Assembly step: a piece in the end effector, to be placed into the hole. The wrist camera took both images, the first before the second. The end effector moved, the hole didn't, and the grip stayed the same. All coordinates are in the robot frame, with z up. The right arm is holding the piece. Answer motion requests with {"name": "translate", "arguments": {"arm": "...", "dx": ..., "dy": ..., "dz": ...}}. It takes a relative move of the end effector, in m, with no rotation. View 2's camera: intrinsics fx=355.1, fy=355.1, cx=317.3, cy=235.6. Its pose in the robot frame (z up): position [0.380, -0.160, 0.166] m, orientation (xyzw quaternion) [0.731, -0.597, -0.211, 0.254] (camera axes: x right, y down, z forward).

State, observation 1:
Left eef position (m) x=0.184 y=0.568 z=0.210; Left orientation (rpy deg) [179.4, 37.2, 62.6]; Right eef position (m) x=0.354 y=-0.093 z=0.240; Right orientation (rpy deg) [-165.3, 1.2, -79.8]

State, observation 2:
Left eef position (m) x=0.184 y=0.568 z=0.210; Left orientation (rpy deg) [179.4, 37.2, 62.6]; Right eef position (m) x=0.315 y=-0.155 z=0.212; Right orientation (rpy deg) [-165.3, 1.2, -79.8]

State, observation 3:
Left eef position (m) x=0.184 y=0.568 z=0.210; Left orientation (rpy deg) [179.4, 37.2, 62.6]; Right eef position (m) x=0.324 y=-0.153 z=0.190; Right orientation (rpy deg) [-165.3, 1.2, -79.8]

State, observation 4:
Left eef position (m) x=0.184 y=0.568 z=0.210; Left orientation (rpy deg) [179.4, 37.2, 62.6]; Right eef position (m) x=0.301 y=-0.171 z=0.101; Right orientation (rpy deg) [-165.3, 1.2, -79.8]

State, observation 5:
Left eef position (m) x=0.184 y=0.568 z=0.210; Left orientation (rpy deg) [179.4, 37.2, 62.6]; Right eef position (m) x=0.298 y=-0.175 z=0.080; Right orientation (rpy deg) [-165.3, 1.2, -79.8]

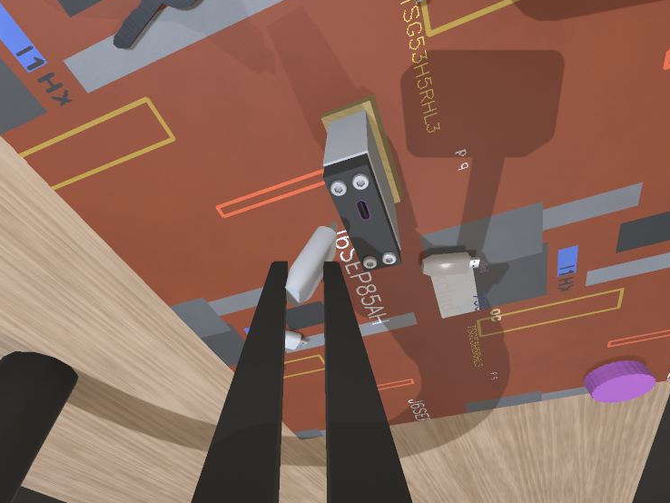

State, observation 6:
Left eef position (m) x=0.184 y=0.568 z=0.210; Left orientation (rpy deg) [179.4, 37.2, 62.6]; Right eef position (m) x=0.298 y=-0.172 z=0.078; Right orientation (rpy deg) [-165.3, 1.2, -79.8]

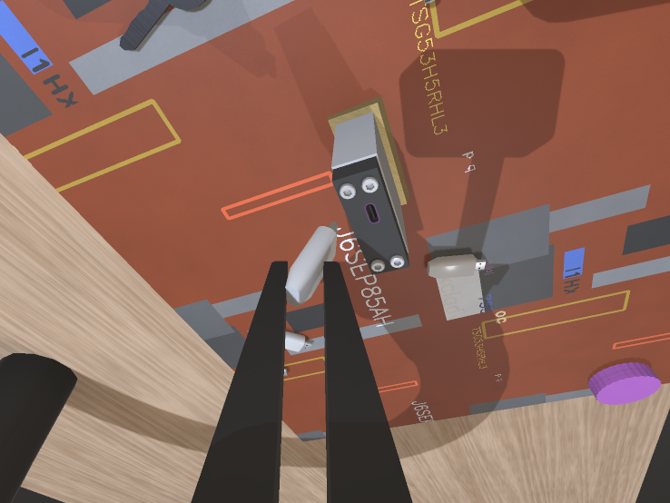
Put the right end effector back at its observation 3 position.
{"name": "translate", "arguments": {"arm": "right", "dx": 0.026, "dy": 0.019, "dz": 0.112}}

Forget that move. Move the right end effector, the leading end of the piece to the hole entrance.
{"name": "translate", "arguments": {"arm": "right", "dx": 0.007, "dy": -0.013, "dz": -0.004}}
